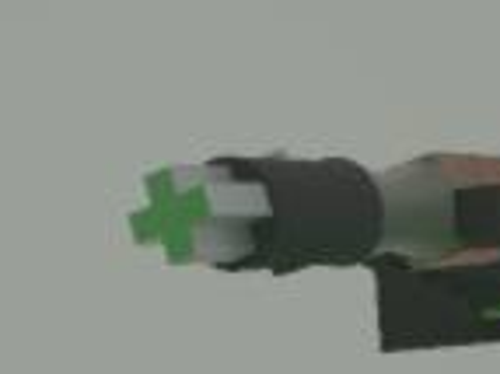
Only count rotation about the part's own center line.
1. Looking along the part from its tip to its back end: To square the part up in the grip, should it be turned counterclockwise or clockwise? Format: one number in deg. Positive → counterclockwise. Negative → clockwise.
-12
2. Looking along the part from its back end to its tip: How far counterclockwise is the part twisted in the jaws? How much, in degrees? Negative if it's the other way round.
-12
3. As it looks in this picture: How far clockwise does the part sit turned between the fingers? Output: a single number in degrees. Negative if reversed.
-12
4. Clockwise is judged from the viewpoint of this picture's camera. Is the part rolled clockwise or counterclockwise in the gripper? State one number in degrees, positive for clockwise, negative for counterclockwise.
-12
